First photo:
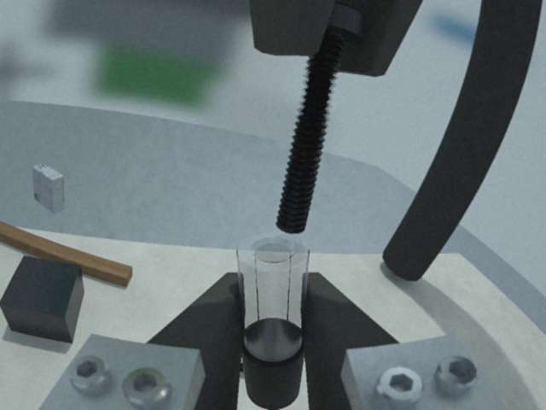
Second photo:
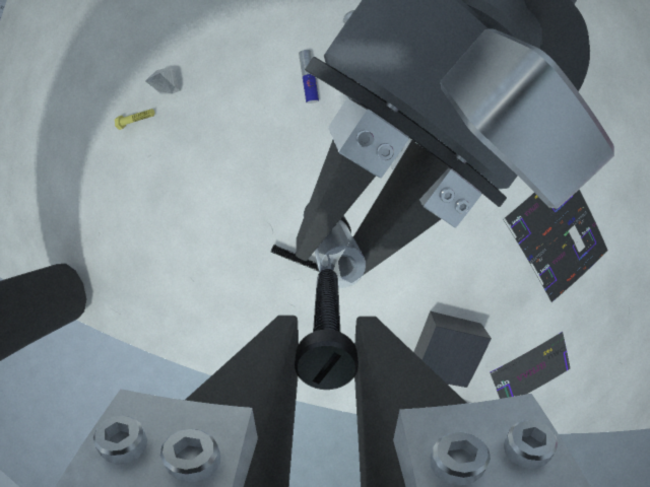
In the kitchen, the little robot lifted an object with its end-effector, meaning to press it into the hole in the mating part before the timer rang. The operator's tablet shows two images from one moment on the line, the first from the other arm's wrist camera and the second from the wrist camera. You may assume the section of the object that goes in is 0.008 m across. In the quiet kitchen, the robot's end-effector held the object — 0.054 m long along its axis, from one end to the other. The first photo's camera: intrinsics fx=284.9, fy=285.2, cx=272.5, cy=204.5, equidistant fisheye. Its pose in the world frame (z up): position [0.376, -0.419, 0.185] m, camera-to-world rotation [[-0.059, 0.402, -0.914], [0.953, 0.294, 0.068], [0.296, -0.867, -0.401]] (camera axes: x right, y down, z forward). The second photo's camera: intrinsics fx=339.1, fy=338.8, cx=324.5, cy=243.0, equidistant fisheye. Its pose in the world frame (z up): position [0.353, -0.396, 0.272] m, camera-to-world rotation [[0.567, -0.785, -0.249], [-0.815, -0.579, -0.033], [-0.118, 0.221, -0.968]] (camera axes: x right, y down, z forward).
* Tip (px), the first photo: [290, 227]
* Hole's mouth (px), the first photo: [272, 248]
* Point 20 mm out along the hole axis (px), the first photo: [272, 170]
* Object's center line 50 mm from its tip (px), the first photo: [330, 24]
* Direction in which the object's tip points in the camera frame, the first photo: [-0.16, 0.90, 0.40]
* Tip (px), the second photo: [327, 277]
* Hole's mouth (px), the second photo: [343, 268]
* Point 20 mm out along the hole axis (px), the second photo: [353, 294]
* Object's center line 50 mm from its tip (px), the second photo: [326, 359]
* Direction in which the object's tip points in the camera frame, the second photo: [0.01, -0.31, 0.95]
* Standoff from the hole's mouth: 3.3 mm
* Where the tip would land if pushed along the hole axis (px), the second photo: [326, 273]
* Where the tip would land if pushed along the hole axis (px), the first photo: [289, 238]
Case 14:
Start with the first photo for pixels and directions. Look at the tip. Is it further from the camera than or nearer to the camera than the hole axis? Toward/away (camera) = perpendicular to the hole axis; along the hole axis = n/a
Further
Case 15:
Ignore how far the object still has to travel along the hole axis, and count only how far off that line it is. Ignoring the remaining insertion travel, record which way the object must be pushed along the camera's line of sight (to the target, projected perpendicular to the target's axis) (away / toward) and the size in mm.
Toward, 5.3 mm
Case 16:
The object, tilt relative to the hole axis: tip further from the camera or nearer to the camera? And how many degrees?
0 deg
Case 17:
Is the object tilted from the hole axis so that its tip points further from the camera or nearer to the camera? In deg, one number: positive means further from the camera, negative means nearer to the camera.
0
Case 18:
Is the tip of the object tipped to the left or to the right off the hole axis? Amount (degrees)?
Left, 9 deg
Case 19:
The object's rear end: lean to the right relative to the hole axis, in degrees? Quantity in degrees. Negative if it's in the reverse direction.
+9
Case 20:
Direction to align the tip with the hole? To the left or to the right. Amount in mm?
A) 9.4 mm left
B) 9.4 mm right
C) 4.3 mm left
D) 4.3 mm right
C
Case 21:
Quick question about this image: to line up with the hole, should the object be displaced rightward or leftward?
It should be displaced leftward.
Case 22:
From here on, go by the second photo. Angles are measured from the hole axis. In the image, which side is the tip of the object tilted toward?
Right
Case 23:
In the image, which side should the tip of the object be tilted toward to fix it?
Left
